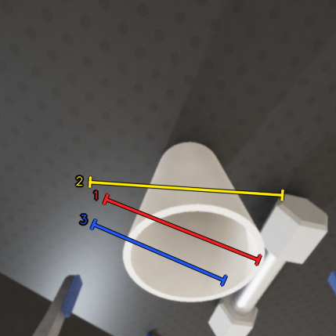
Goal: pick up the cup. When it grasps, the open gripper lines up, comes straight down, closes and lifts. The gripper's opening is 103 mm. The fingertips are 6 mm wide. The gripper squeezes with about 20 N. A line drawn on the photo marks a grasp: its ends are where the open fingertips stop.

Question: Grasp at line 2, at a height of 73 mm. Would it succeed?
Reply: No
